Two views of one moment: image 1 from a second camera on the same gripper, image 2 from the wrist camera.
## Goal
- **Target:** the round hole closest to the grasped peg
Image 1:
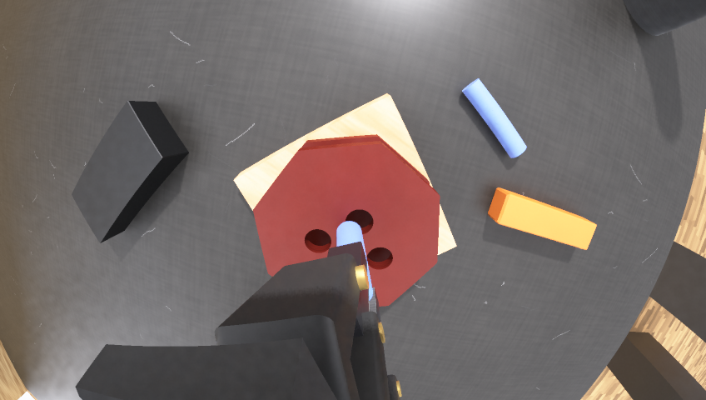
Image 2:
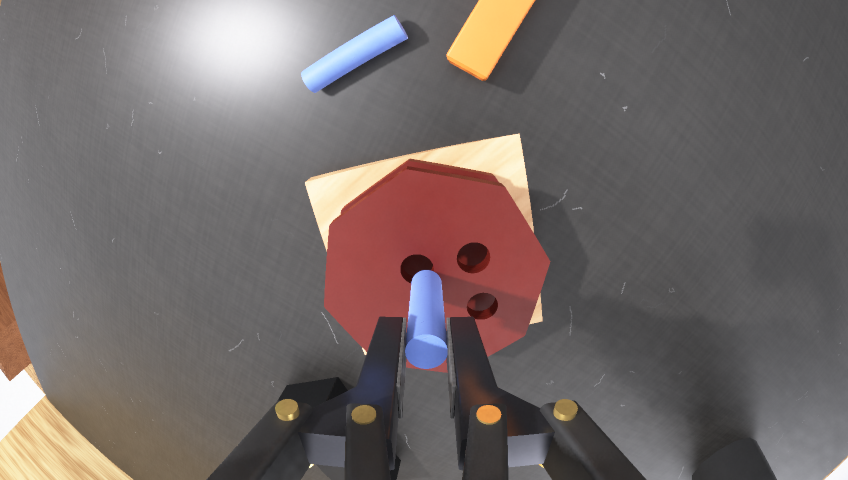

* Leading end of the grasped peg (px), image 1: (349, 232)
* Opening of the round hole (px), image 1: (359, 222)
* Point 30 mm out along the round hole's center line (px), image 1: (360, 259)
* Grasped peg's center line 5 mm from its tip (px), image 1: (349, 237)
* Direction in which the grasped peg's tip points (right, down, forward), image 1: [-0.06, -0.34, 0.94]
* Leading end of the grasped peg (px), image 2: (426, 283)
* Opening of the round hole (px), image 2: (417, 269)
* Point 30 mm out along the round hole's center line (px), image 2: (414, 314)
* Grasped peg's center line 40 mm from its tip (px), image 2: (426, 344)
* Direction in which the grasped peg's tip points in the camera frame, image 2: [0.00, -0.30, 0.95]
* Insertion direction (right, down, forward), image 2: [0.00, -0.36, 0.93]
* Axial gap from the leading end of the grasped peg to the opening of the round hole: 0.5 mm
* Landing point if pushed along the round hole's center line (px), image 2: (426, 283)
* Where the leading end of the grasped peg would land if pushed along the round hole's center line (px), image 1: (349, 232)
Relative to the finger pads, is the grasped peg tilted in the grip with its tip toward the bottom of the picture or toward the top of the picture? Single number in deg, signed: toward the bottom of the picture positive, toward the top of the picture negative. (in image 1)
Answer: 0
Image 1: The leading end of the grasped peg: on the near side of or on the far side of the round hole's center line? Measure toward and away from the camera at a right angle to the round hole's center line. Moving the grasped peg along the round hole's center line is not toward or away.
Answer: Far side
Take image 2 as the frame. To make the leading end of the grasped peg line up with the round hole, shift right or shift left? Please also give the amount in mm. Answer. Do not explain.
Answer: Left, 3.6 mm
